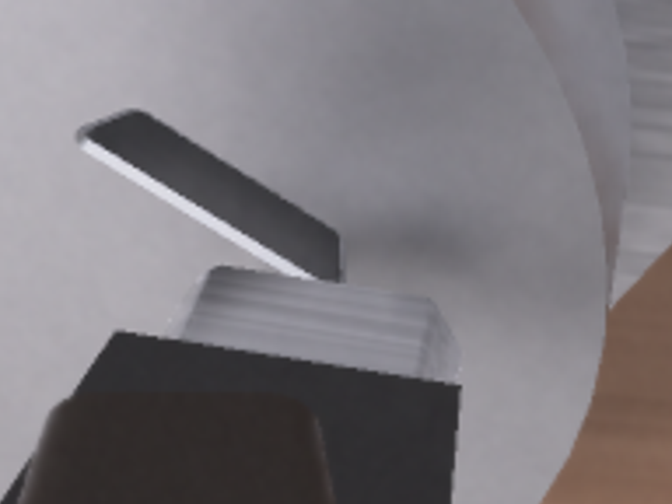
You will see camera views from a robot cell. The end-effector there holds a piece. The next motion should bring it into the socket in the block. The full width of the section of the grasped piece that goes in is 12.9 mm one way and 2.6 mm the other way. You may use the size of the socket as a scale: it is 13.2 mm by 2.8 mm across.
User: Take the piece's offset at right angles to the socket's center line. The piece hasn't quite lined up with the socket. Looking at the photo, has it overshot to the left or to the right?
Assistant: It has overshot to the right.
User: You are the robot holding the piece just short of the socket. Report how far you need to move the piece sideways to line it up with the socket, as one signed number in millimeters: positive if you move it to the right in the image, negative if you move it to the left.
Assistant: -5.7 mm
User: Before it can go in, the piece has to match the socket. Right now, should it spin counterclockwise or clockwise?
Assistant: clockwise
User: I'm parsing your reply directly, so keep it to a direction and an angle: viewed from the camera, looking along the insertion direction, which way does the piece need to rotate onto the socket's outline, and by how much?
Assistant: clockwise 28°
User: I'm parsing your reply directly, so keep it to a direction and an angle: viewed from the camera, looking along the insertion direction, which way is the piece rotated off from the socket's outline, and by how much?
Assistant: counterclockwise 28°
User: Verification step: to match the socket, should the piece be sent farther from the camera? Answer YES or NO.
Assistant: NO
